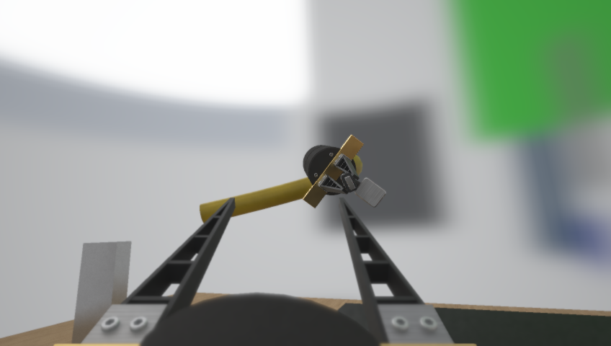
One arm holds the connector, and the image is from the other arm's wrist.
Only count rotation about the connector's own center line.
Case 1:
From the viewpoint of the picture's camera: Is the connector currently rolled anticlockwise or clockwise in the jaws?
clockwise
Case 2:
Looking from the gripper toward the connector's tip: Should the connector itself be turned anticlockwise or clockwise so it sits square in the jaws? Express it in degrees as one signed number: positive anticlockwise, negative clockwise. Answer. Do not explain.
-28
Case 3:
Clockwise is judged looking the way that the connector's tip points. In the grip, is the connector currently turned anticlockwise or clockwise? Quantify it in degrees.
anticlockwise, 28°
